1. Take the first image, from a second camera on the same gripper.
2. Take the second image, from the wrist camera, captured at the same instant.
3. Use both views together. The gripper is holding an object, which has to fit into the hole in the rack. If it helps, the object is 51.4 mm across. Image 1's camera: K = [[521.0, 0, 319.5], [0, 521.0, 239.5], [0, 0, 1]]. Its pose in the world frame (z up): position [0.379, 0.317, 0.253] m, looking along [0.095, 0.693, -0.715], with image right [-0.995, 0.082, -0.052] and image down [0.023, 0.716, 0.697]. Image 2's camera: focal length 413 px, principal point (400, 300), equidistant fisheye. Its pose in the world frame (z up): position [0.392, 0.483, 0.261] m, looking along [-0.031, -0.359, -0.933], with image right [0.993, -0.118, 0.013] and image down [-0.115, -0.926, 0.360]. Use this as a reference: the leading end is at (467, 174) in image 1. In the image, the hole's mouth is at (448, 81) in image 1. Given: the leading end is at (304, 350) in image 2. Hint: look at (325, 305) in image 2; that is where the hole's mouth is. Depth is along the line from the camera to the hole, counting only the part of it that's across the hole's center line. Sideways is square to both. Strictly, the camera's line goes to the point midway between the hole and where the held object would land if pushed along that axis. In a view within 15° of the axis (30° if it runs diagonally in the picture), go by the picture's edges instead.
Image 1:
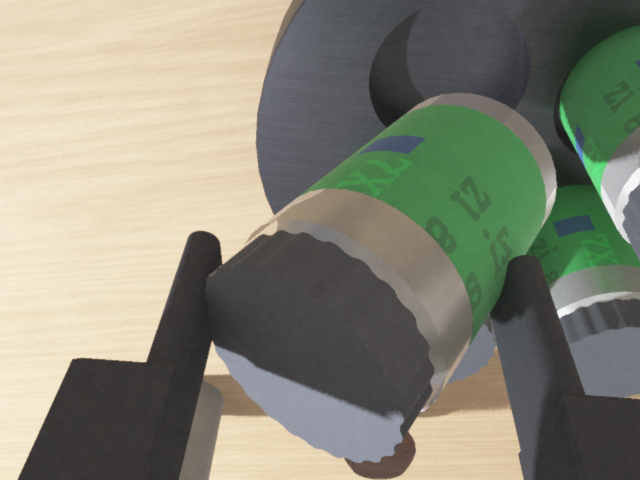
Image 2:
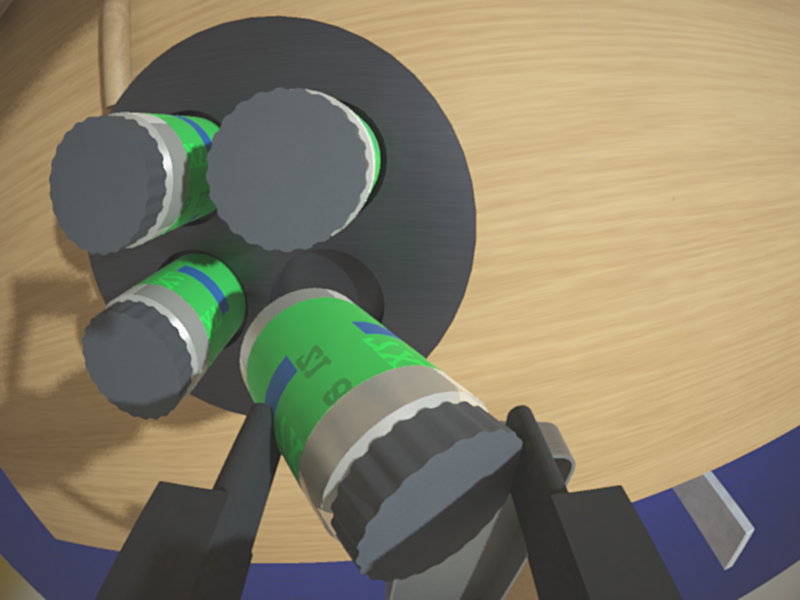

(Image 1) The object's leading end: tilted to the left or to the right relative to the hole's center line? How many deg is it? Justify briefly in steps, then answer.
Leading end at (467, 174)
50 mm back along its center line: (384, 266)
If it were straight, that would be at (500, 306)
The difference has a component of 100.9 px to the left
At about 4.32 px/mm, that's 100.9 / 4.32 = 23.4 mm
Its rear end leans asin(23.4 / 50) = 28° that way, so its leading end points to the right
So: 28° right

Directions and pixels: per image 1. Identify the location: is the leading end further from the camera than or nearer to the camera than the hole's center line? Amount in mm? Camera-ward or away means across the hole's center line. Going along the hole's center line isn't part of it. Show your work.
Image 1: leading end at (467, 174), hole at (448, 81)
Image 2: leading end at (304, 350), hole at (325, 305)
Let g be the gap along the axis, d the offset away from image 1's camera, and s the offset to the right in image 1
s ≈ -1.2 mm
In image 1 it looks 27.7 mm out along the axis: 0.48 g + 0.87 d + 0.01 s = 27.7
In image 2 it looks 18.8 mm out along the axis: 0.4 g - 0.61 d + 0.68 s = 18.8
Solving: g = 53.0 mm, d = 2.6 mm
So: 2.6 mm further

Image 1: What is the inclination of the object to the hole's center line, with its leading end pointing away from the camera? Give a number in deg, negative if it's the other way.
17

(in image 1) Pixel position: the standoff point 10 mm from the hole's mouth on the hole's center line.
(451, 95)

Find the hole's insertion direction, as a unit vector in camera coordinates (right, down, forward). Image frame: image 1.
[0.05, -0.70, 0.71]

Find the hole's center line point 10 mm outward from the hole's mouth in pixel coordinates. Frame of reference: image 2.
(322, 313)

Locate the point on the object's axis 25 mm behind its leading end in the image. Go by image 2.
(332, 384)

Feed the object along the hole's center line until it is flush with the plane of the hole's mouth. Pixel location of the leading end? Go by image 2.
(325, 300)

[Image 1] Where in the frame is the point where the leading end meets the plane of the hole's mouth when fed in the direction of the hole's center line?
(446, 88)
